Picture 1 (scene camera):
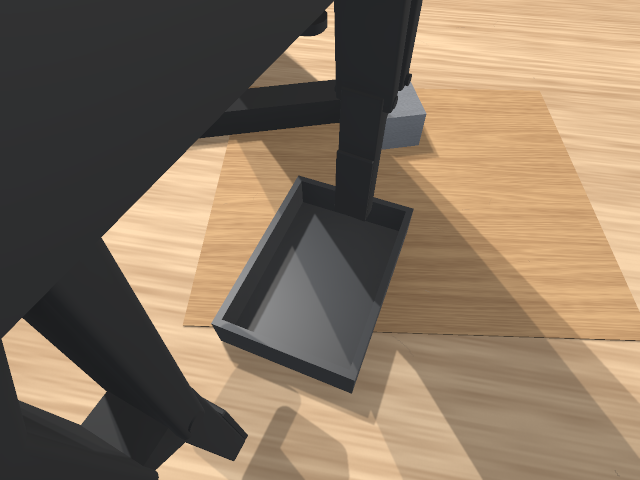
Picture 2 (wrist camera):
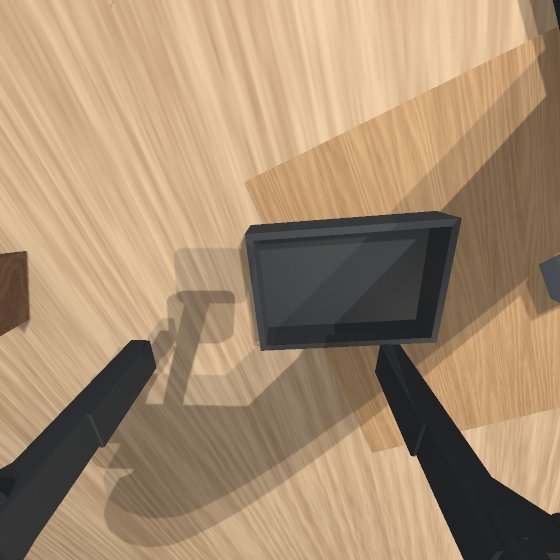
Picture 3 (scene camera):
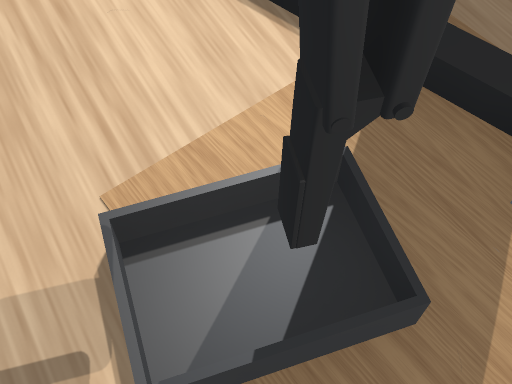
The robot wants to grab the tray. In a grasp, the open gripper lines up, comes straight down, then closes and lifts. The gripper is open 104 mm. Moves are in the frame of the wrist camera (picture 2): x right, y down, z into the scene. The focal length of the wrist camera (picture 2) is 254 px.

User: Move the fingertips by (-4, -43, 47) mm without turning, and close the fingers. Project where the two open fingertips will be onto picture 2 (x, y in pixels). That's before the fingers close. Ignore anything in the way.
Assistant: (183, 267) and (343, 268)

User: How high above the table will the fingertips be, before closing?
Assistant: 7 mm

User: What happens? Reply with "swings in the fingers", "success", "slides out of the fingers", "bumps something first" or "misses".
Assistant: success

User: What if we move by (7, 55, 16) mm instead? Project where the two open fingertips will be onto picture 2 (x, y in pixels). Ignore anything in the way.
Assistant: (182, 449) and (379, 454)

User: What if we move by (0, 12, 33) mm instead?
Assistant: (180, 358) and (355, 361)

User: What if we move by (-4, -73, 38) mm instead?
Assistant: (178, 219) and (347, 219)

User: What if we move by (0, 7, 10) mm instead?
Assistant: (163, 362) and (369, 366)
